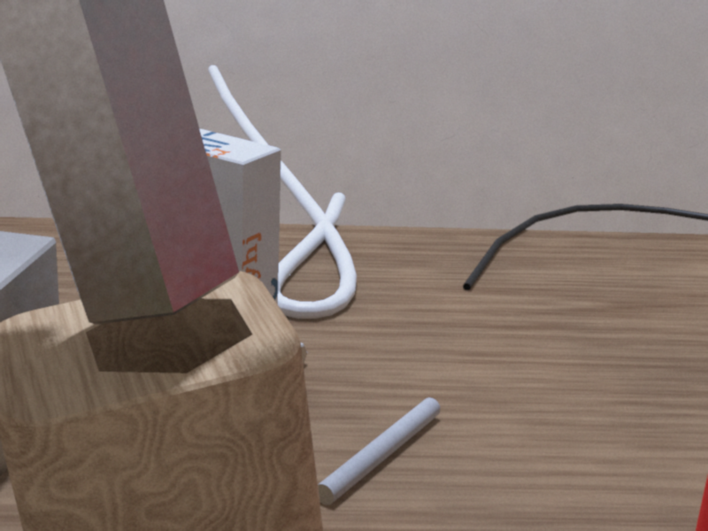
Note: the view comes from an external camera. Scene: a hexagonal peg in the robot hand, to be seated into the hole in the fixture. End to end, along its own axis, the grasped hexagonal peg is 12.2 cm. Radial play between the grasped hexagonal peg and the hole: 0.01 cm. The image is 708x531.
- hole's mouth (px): (168, 333)
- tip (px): (158, 287)
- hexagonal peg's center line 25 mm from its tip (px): (127, 184)
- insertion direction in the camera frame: [0.09, 0.90, 0.42]
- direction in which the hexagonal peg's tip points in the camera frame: [0.21, 0.90, 0.37]
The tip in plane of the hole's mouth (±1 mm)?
no
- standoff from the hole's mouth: 9.9 mm
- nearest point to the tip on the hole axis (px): (161, 294)
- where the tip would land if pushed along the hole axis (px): (165, 326)
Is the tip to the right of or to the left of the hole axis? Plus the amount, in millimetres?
left, 0.3 mm
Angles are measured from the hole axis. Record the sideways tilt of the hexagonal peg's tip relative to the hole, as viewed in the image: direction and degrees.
Right, 7°
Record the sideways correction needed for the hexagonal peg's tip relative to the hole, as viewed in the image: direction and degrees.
Left, 7°
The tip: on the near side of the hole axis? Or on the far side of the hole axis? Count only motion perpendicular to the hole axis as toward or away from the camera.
far side
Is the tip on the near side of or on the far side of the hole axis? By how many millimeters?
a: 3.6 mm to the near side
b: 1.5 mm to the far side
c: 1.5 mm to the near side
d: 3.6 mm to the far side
d
